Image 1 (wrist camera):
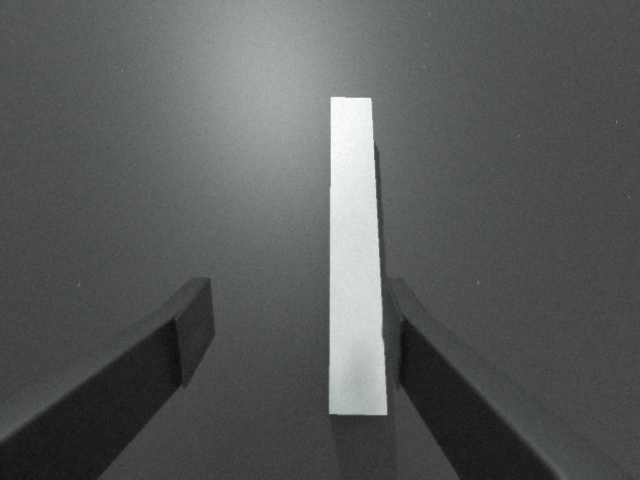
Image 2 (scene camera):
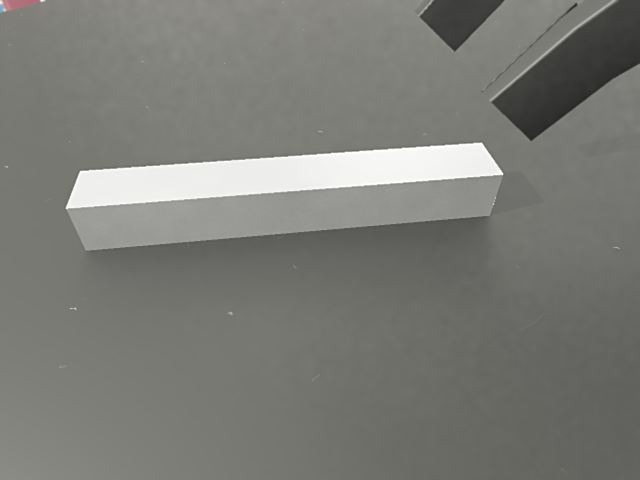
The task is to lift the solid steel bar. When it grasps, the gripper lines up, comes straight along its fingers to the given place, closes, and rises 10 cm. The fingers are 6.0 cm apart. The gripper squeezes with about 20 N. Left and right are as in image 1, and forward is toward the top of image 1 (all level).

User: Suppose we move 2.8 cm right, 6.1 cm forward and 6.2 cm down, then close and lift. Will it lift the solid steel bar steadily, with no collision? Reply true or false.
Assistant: true

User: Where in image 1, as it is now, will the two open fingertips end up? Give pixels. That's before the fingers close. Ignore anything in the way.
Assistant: (303, 228) and (409, 228)

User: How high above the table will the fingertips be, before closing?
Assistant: 1.8 cm

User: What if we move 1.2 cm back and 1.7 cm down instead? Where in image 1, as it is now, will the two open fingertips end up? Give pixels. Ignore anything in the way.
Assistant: (221, 348) and (378, 349)

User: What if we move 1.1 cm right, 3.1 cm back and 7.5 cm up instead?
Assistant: (119, 393) and (557, 396)
